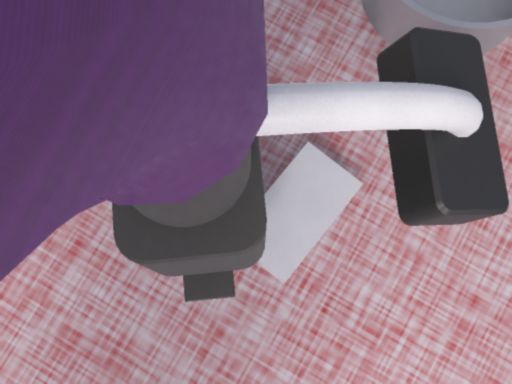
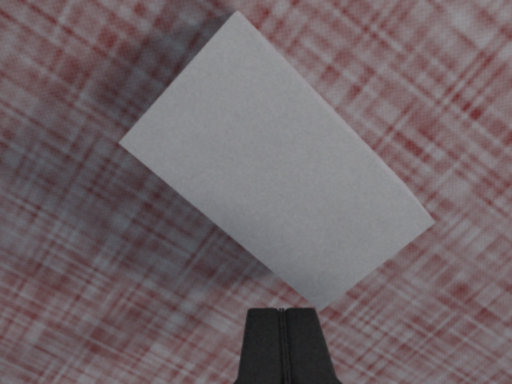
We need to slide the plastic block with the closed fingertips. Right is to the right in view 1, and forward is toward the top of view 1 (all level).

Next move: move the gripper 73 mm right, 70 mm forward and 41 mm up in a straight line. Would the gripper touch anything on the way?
No.
